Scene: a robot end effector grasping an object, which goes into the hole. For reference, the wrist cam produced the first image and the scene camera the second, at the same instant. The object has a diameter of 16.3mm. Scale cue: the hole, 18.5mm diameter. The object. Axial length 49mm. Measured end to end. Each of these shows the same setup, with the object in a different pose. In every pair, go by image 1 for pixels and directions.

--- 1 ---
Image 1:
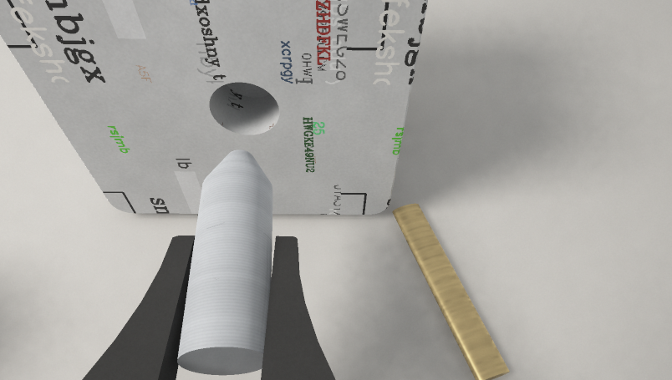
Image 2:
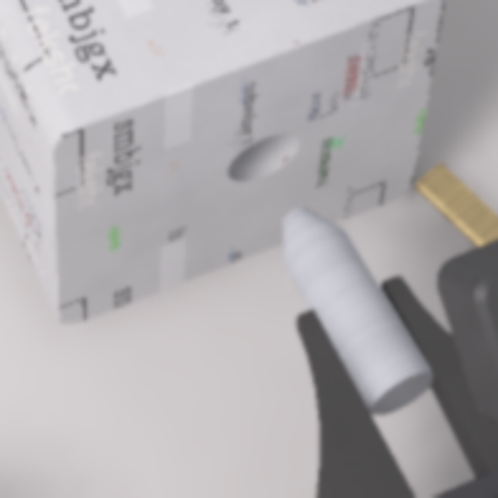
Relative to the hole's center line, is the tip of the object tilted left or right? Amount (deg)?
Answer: 4° left
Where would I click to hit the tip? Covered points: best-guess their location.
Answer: x=240, y=158
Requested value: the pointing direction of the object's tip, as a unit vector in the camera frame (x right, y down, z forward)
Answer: [-0.06, -0.80, 0.60]
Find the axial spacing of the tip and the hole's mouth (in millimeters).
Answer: 15.9

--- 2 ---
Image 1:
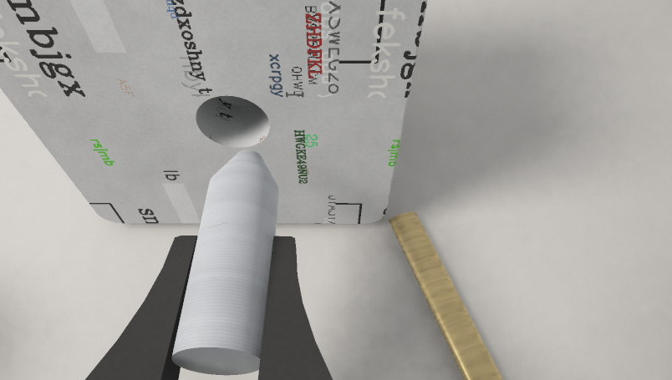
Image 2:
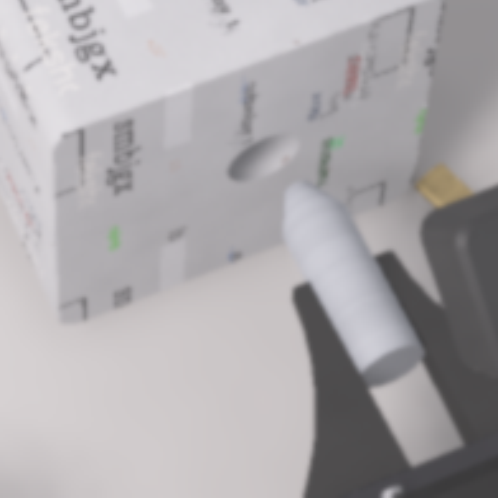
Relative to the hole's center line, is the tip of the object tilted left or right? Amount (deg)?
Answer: 1° right
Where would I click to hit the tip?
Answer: x=249, y=158
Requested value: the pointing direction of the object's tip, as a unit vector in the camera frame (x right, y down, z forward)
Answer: [0.00, -0.80, 0.61]
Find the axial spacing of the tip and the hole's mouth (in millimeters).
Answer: 9.2

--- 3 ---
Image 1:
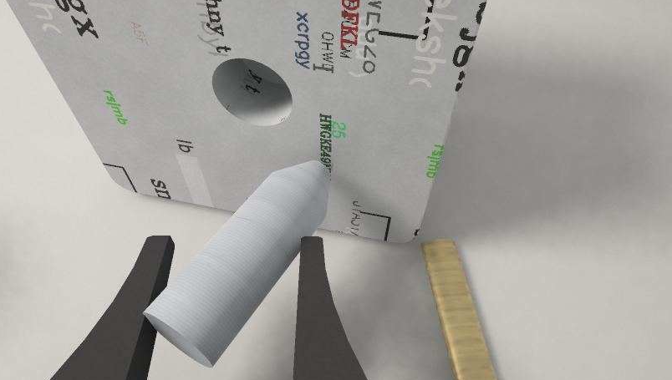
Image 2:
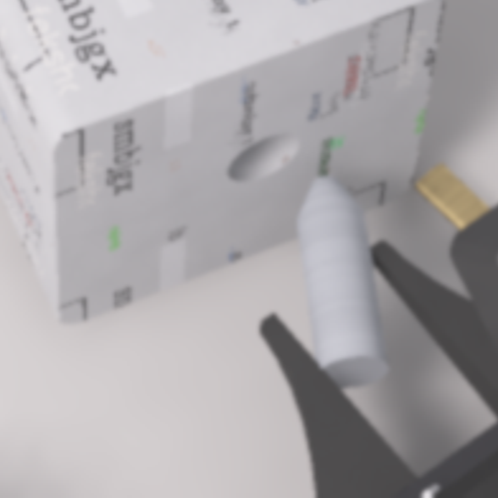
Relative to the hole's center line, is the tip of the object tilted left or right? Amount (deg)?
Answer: 17° right
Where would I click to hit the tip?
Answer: x=319, y=170
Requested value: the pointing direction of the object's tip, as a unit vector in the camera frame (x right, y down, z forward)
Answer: [0.52, -0.67, 0.54]
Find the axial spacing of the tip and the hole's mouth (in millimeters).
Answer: 3.2

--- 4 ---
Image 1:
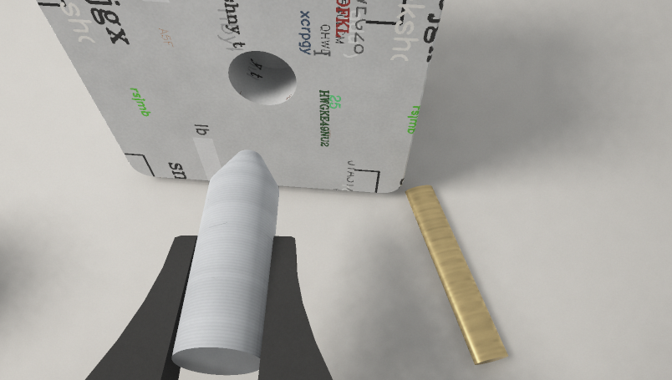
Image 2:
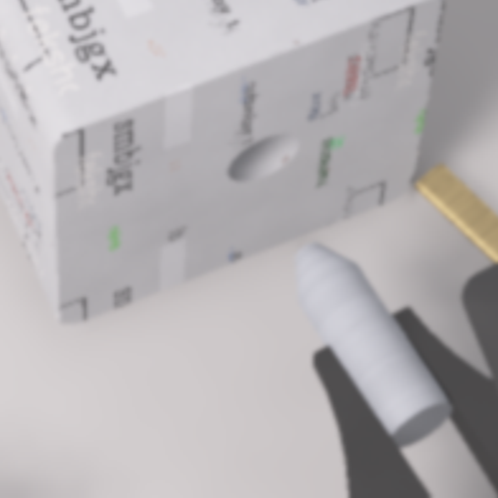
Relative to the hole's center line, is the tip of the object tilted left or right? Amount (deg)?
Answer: 4° left
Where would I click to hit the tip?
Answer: x=249, y=158
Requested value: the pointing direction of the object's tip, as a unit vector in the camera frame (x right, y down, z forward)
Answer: [0.00, -0.80, 0.61]
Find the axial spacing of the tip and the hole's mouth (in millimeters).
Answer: 23.9

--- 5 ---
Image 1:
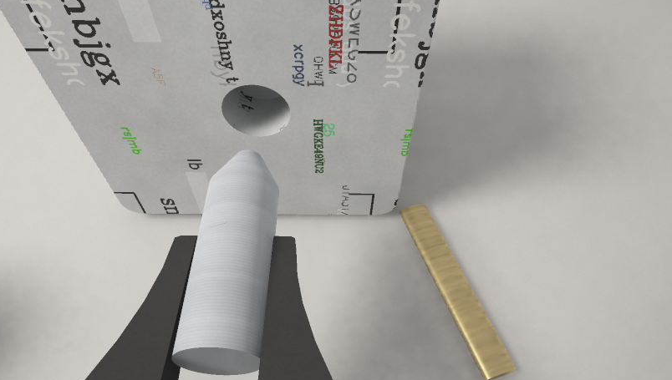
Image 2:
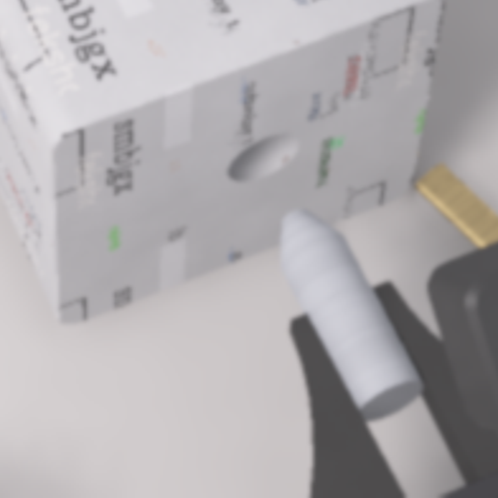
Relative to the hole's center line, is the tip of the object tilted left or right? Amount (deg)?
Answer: 0°
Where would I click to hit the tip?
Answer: x=249, y=158
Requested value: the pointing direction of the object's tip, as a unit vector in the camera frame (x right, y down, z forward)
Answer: [0.00, -0.80, 0.61]
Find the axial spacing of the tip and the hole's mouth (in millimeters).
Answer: 16.9

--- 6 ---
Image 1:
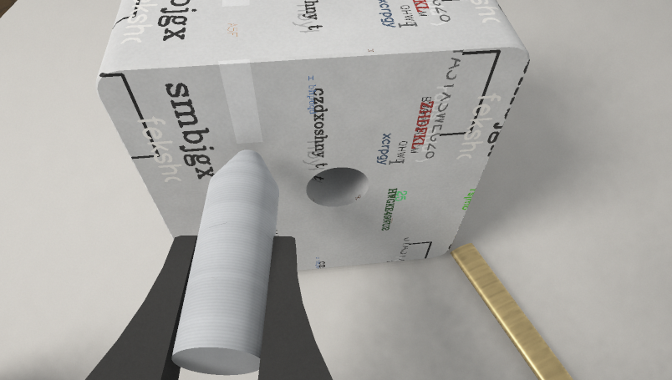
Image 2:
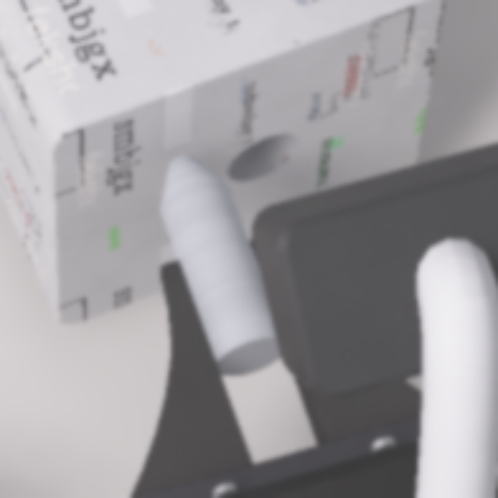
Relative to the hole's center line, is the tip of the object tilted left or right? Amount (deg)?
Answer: 6° right
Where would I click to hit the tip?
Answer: x=249, y=158
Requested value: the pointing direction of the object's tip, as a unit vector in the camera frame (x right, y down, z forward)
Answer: [0.00, -0.80, 0.61]
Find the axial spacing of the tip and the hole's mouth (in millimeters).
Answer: 3.9
